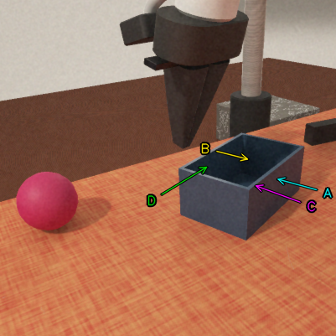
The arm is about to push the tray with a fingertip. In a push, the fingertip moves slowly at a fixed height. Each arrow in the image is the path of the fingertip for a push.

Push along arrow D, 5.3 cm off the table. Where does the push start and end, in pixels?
From (161, 194) to (206, 167)

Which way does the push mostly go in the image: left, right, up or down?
right

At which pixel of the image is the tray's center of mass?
(243, 184)

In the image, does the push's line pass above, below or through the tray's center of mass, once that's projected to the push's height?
Above it

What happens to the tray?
It slides, and turns clockwise by about 10° (seen from above).
